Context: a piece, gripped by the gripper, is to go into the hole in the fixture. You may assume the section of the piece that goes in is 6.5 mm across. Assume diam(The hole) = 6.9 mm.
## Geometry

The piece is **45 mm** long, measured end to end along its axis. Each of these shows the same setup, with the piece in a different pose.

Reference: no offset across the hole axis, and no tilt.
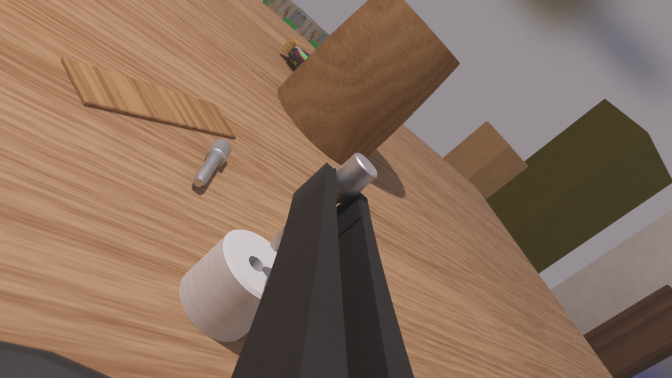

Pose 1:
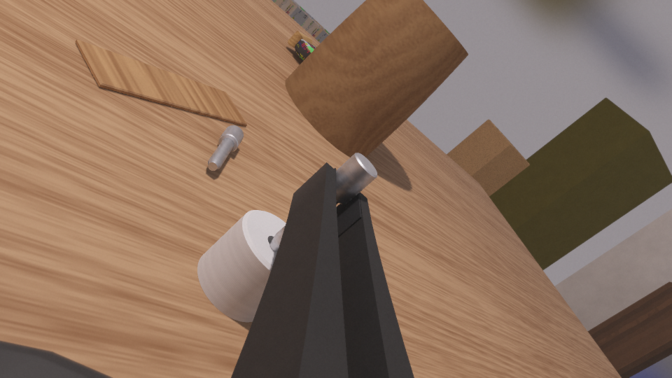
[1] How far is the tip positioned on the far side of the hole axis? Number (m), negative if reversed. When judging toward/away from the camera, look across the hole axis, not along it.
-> -0.0026
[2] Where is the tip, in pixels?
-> [274, 247]
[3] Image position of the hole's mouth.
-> [275, 243]
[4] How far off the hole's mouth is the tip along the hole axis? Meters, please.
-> 0.0004 m

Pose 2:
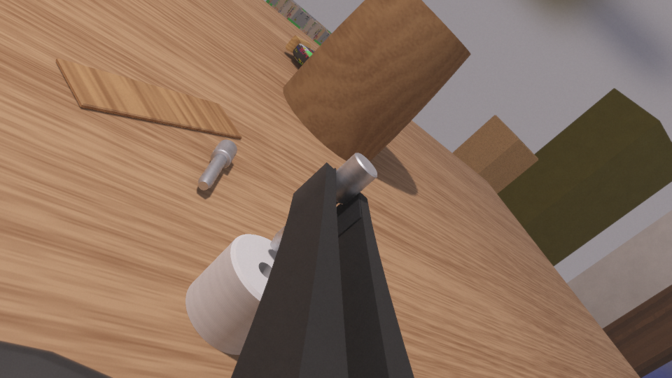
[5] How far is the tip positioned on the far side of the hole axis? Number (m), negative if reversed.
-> 0.0098
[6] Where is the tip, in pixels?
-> [274, 247]
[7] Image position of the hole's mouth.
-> [266, 270]
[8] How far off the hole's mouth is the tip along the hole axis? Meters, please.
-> 0.0028 m
